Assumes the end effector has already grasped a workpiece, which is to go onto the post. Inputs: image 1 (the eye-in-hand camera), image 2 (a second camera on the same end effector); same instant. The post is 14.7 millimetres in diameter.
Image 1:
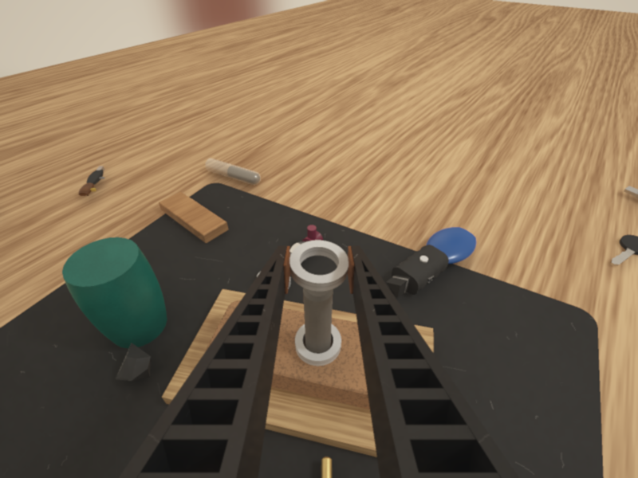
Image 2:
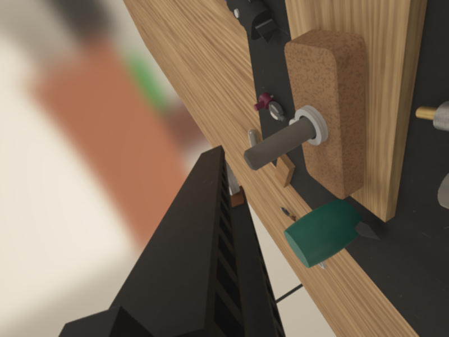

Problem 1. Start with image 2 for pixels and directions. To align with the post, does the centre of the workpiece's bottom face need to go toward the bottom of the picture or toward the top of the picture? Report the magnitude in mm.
Down, 0.2 mm
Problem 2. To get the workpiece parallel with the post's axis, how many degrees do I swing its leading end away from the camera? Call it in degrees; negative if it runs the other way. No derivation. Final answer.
-2
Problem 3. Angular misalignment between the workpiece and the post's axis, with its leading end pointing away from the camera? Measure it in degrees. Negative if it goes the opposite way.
2
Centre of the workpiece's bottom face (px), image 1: [318, 268]
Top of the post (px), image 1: [317, 287]
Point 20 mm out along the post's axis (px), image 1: [317, 258]
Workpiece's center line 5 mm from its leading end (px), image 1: [319, 261]
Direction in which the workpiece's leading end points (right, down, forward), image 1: [-0.05, 0.73, 0.68]
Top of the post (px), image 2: [247, 162]
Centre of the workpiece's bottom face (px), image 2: [229, 172]
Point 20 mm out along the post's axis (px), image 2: [221, 177]
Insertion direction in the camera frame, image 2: [0.86, -0.50, 0.09]
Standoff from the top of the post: 13.6 mm
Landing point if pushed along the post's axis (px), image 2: [247, 161]
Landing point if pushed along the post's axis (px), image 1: [318, 288]
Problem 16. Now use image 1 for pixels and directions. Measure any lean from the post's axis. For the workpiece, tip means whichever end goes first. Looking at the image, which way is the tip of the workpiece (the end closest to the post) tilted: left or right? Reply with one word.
left
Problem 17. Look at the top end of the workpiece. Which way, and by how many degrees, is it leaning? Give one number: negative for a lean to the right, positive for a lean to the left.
-3°
